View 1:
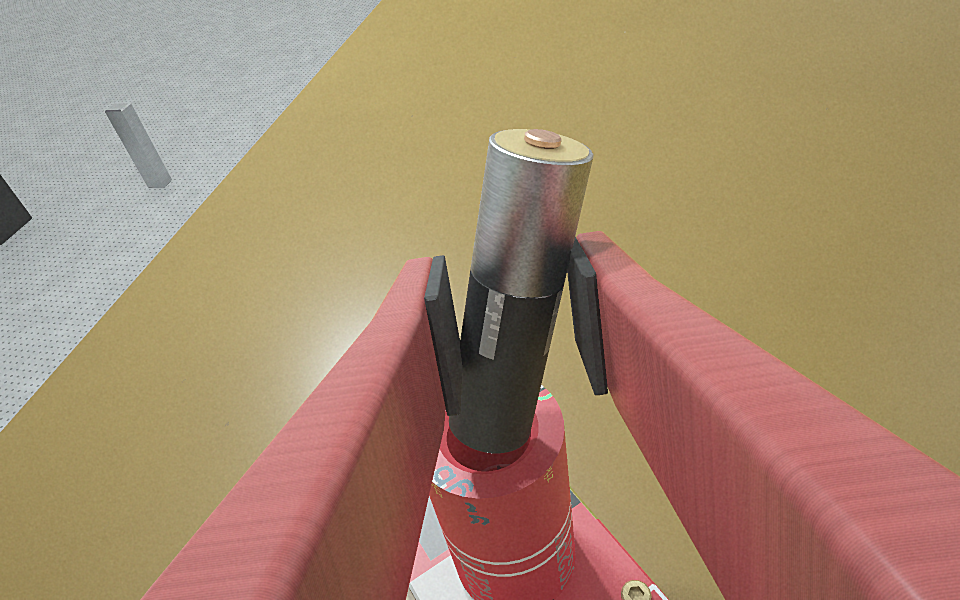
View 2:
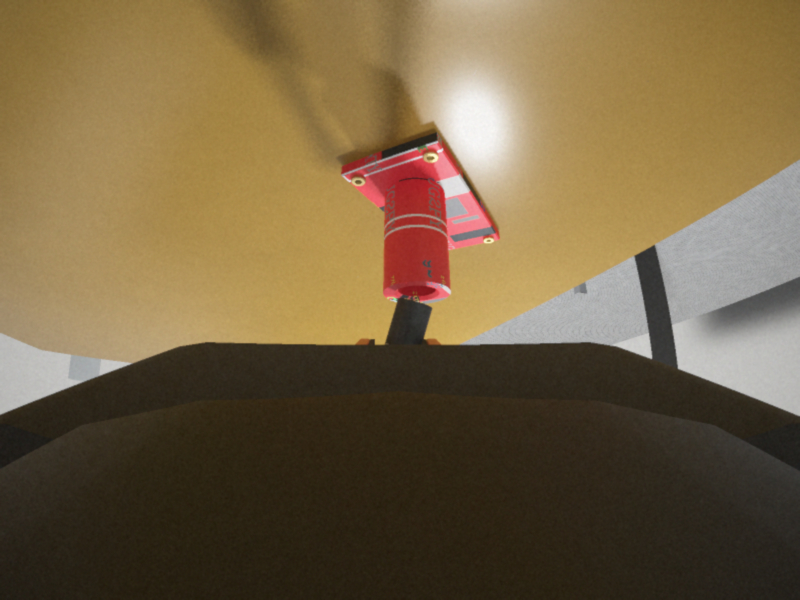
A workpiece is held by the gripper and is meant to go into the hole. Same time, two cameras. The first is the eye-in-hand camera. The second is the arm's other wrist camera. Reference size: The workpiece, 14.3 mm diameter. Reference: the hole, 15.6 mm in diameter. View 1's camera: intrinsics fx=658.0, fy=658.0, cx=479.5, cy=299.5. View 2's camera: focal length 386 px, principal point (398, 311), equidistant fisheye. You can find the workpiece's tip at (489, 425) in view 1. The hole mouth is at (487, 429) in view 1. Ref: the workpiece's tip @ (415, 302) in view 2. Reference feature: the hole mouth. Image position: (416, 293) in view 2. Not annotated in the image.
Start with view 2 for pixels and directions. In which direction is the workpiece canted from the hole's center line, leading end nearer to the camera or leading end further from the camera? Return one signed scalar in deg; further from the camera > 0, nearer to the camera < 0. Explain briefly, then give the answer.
Leading end at (415, 302)
10 mm back along its center line: (408, 326)
If it were straight, that would be at (415, 326)
The difference has a component of 1.2 px further from the camera
At about 0.65 px/mm, that's 1.2 / 0.65 = 1.8 mm
Its back end leans asin(1.8 / 10) = 10° that way, so its leading end points nearer to the camera
Answer: -10

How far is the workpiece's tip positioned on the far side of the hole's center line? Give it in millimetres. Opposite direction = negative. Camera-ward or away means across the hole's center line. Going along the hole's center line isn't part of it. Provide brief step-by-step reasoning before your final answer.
View 2: leading end at (415, 302), hole at (416, 293)
View 1: leading end at (489, 425), hole at (487, 429)
Let g be the gap along the axis, d the offset away from view 2's camera, and s the offset to the right in view 2
s ≈ -0.6 mm
In view 2 it looks 3.6 mm out along the axis: 0.94 g + 0.34 d = 3.6
In view 1 it looks 0.5 mm out along the axis: 0.6 g + 0.8 d + 0.05 s = 0.5
Solving: g = 4.9 mm, d = -3.0 mm
Answer: -3.0

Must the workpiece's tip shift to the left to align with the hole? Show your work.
Leading end at (415, 302), hole at (416, 293)
Gap along the axis ≈ 4.8 mm
Pushed straight in, it lands at (415, 291)
Its miss has a component of 1.6 px to the left
Scale that way ≈ 2.47 px/mm
Offset = 1.6 / 2.47 = 0.6 mm
Answer: No

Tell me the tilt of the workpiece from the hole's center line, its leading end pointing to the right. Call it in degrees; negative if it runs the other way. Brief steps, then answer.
Leading end at (415, 302)
10 mm back along its center line: (408, 326)
If it were straight, that would be at (415, 326)
The difference has a component of 7.4 px to the left
At about 2.54 px/mm, that's 7.4 / 2.54 = 2.9 mm
Its back end leans asin(2.9 / 10) = 17° that way, so its leading end points to the right
Answer: 17

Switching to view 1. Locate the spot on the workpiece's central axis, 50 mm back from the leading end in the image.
(541, 143)

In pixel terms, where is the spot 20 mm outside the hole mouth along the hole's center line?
(471, 355)

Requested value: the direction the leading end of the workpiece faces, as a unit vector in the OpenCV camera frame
[-0.13, 0.86, 0.50]

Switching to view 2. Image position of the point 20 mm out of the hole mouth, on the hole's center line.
(417, 341)

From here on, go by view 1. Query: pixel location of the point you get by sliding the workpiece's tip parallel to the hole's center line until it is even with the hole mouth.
(492, 441)

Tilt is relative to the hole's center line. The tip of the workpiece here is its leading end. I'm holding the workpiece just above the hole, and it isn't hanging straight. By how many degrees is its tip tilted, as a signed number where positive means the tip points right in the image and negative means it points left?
-18°

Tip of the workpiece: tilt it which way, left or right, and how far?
18° to the right
